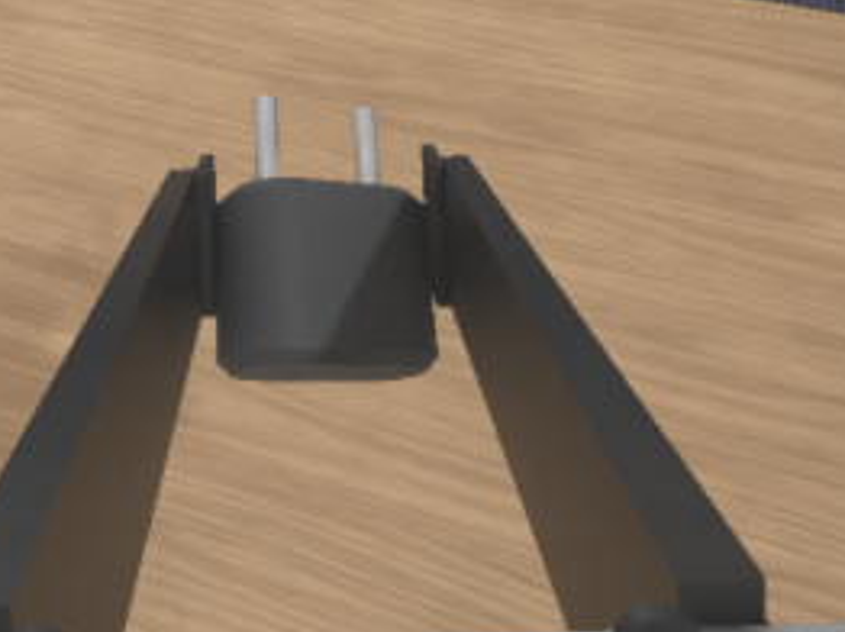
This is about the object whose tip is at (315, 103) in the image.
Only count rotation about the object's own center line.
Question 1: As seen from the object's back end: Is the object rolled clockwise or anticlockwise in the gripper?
Clockwise
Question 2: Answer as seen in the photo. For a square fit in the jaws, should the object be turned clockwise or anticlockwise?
Anticlockwise
